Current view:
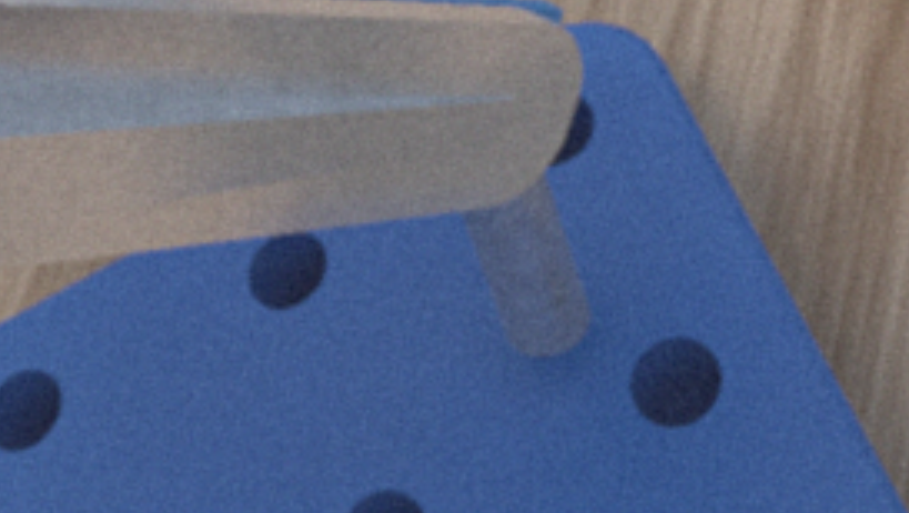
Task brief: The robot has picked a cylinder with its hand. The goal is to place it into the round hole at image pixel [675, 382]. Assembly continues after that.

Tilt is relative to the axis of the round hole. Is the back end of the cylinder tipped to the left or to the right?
right

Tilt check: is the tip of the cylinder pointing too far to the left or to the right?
left

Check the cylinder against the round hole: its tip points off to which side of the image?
Left

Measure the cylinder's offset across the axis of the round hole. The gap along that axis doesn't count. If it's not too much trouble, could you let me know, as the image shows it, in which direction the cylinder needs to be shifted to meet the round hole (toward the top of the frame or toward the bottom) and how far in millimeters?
Toward the bottom of the frame, 5.7 mm

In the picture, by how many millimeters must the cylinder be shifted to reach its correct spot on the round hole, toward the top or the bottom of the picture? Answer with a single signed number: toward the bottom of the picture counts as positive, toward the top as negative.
+5.7 mm

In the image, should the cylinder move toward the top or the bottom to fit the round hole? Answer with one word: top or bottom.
bottom

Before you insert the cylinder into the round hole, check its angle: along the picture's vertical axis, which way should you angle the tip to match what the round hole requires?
Up

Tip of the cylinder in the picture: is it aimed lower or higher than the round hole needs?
lower

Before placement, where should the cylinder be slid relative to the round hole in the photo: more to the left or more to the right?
It should be slid more to the right.
